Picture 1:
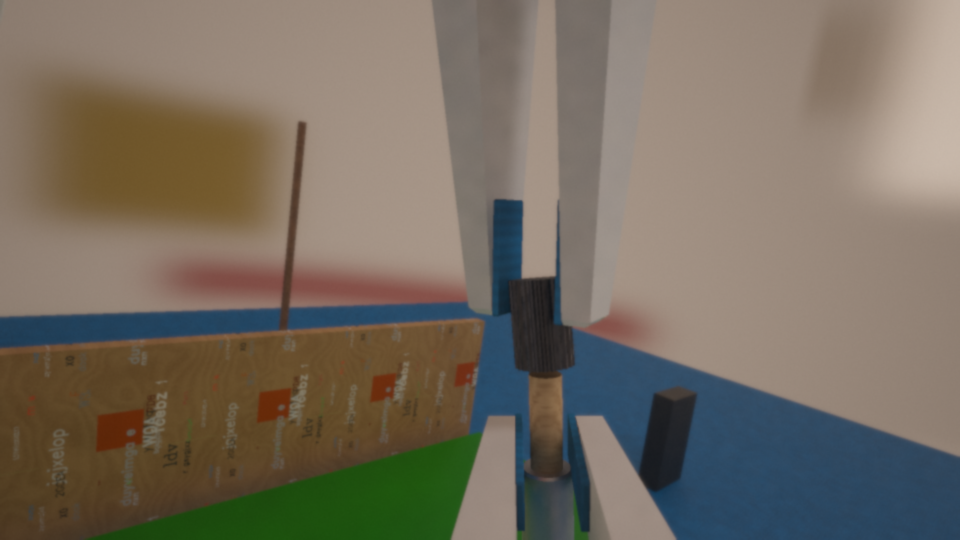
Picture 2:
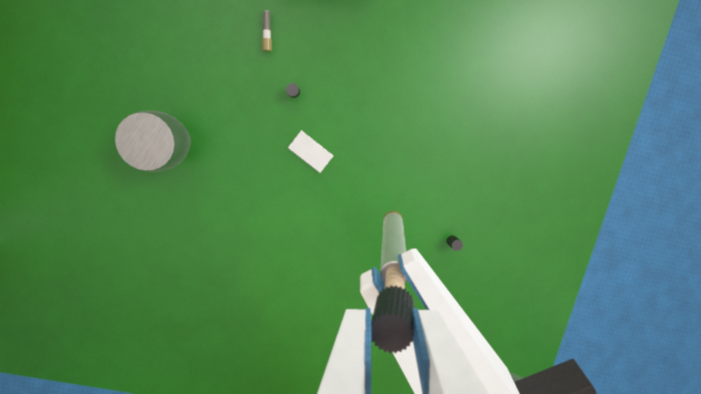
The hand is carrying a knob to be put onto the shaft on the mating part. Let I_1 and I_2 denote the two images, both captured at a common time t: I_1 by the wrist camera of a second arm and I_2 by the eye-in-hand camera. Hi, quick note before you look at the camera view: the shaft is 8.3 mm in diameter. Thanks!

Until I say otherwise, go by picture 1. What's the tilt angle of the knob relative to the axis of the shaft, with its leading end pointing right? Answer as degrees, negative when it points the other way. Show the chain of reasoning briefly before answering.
Leading end at x=544, y=365
20 mm back along its center line: x=538, y=285
If it were straight, that would be at x=543, y=285
The difference has a component of 5.1 px left
At about 4.07 px/mm, that's 5.1 / 4.07 = 1.3 mm
Its rear end leans asin(1.3 / 20) = 4° that way, so its leading end points right
=> 4
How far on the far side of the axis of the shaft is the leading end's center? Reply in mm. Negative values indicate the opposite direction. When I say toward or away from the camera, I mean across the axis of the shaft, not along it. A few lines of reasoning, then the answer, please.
Picture 1: leading end at x=544, y=365, shaft at x=545, y=374
Picture 2: leading end at x=395, y=302, shaft at x=395, y=300
Let g be the gap along the axis, d the offset away from picture 1's camera, and s the offset to the right in picture 1
s ≈ 0.0 mm
In picture 1 it looks 2.1 mm out along the axis: 0.96 g + 0.27 d = 2.1
In picture 2 it looks 1.0 mm out along the axis: 0.47 g - 0.8 d - 0.37 s = 1.0
Solving: g = 2.2 mm, d = 0.0 mm
=> 0.0
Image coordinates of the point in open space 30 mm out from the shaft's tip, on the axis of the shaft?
x=543, y=254
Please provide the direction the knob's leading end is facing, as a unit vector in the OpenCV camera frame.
[0.08, 1.00, 0.02]
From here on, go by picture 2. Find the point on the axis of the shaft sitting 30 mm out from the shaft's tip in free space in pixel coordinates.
x=396, y=345
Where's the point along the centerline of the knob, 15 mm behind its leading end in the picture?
x=392, y=323
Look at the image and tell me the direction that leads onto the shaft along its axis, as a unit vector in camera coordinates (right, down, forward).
[0.10, -0.22, 0.97]
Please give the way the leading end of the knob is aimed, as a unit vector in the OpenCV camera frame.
[0.18, -0.20, 0.96]
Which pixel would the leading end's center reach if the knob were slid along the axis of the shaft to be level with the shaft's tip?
x=395, y=300
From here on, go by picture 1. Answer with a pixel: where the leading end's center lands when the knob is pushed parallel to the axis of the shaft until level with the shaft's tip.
x=545, y=373
